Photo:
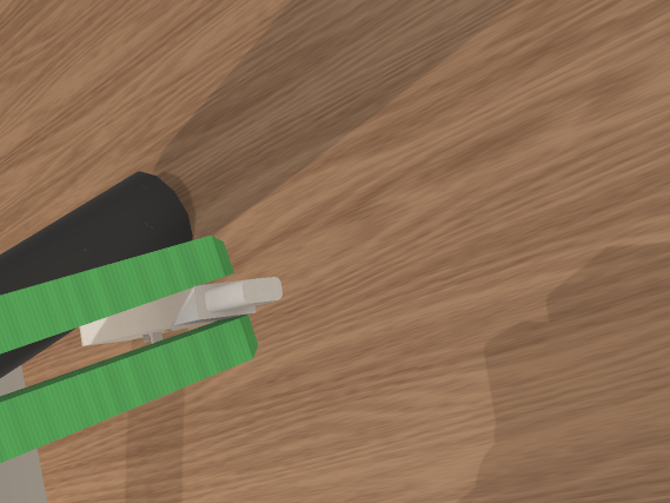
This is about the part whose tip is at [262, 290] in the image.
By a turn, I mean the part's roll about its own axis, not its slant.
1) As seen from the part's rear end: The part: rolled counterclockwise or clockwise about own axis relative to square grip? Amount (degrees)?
12 degrees counterclockwise
